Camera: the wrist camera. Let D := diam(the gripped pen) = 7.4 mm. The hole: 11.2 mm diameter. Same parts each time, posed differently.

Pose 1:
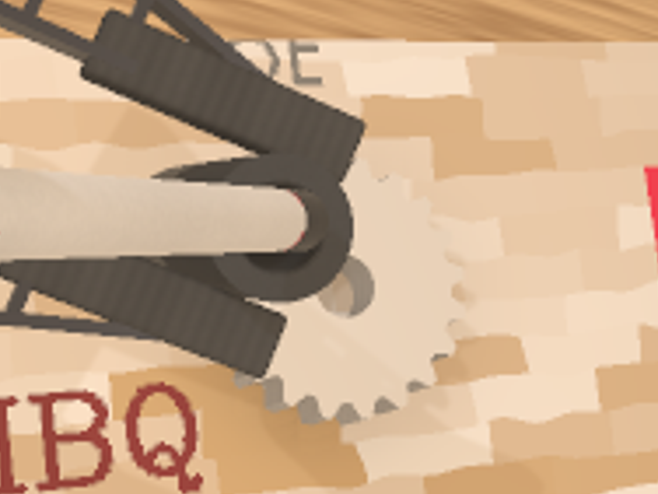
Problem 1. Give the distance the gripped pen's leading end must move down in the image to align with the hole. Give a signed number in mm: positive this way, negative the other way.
1.0
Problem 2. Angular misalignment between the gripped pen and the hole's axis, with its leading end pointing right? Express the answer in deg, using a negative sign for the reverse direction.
33
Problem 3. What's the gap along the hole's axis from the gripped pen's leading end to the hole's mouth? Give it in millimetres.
Can't tell exactly when looking along the axis: about 0 to 13 mm. A look from the side would help.

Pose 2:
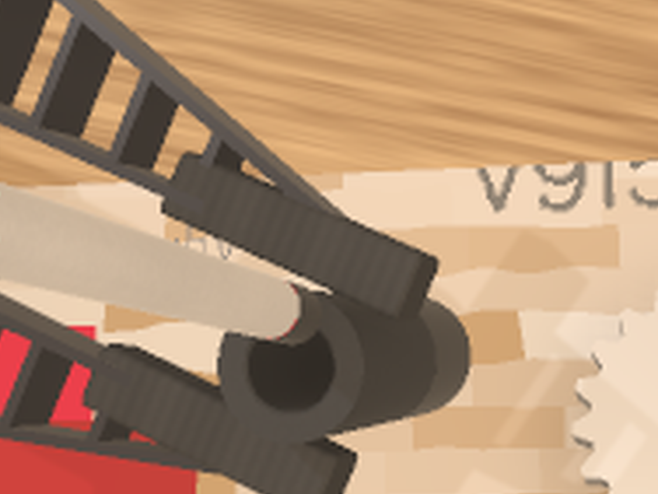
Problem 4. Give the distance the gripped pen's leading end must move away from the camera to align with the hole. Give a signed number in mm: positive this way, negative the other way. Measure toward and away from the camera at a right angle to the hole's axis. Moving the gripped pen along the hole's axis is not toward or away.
1.5
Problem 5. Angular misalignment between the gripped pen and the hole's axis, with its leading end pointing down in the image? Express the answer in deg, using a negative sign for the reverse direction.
5
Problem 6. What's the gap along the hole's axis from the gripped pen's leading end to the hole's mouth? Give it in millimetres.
1.6 mm

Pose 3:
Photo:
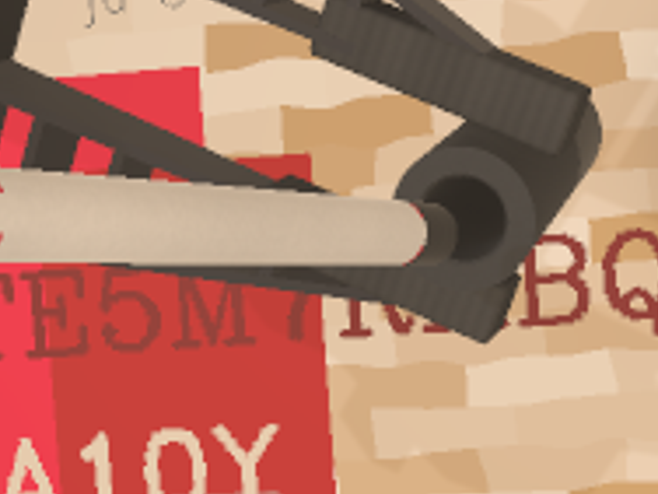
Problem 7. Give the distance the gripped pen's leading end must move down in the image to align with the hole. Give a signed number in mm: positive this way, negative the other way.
1.4
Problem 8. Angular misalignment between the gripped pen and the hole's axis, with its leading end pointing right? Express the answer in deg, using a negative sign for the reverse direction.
12
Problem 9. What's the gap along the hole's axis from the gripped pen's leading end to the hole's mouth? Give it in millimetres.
13.6 mm

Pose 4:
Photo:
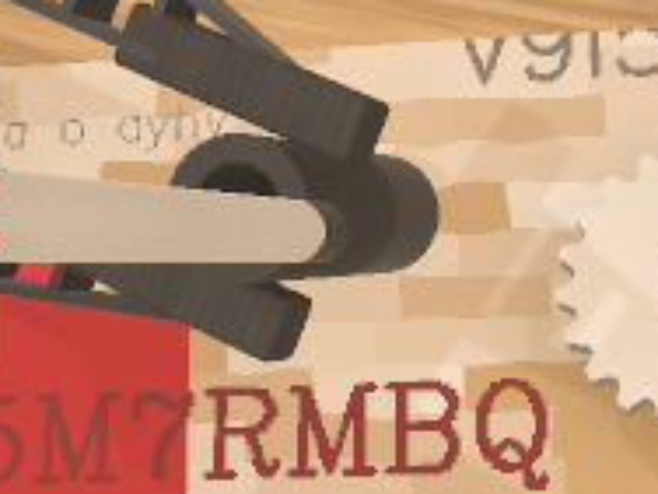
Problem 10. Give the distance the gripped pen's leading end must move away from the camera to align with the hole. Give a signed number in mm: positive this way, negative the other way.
12.1
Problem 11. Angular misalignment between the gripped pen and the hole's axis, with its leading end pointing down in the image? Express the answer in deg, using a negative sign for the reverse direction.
1
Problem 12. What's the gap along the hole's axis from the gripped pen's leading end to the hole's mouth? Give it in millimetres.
1.2 mm

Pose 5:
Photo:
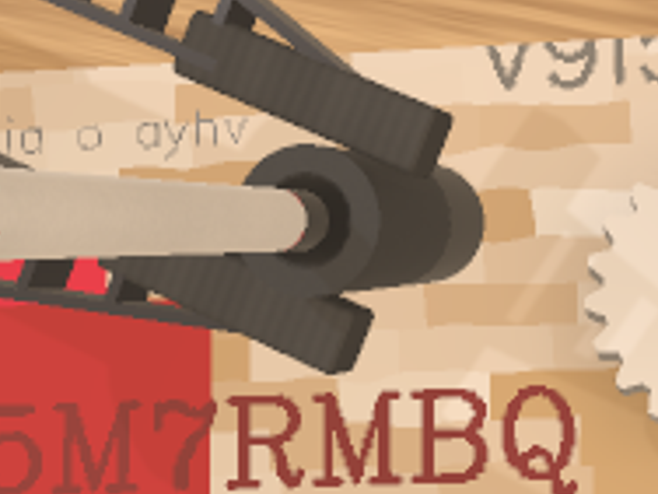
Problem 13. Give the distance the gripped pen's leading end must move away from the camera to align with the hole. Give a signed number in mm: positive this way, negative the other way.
0.0
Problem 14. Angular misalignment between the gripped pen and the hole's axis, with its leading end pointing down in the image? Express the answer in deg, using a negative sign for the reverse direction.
0
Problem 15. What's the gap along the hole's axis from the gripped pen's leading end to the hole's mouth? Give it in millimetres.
1.3 mm

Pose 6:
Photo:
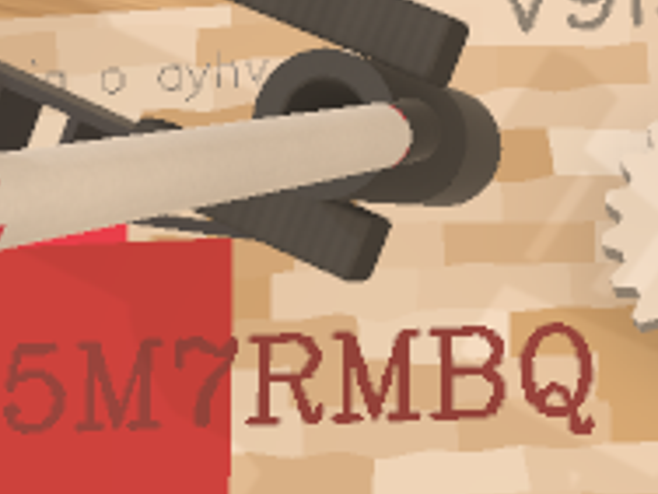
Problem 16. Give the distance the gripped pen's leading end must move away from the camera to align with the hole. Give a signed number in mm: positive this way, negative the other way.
13.9
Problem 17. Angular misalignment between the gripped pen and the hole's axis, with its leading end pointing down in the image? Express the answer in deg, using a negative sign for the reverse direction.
-9
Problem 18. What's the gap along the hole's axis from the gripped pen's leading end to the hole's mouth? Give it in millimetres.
6.4 mm

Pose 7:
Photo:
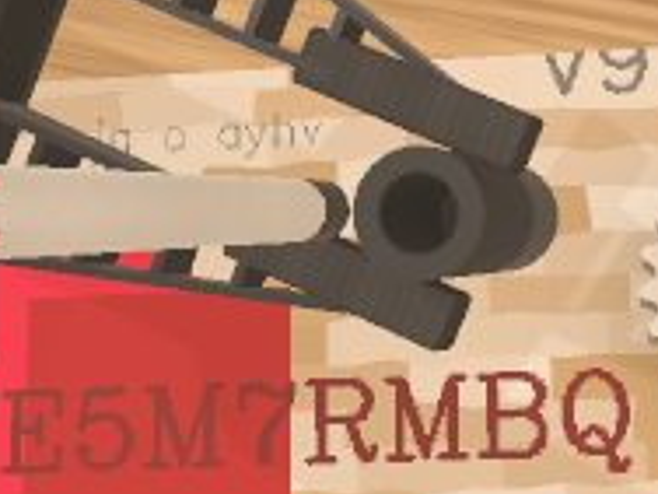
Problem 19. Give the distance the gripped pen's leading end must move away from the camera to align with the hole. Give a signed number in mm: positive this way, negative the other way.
-4.2
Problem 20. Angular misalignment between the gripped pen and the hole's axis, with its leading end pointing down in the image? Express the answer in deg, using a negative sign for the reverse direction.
-1
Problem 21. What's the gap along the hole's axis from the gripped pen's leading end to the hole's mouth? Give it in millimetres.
Can't tell exactly when looking along the axis: about 13 to 38 mm. A look from the side would help.

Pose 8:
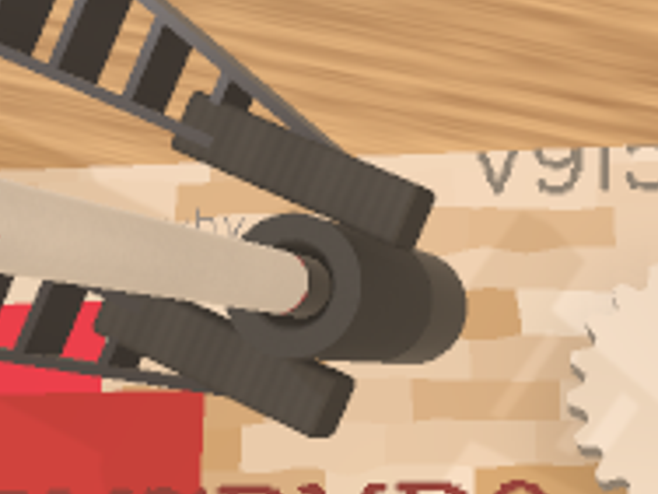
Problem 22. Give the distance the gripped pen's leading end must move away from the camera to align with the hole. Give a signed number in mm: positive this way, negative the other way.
5.7
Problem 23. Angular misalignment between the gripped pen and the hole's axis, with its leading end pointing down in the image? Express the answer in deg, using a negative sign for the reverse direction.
0
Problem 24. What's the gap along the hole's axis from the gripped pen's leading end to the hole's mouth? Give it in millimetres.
11.2 mm
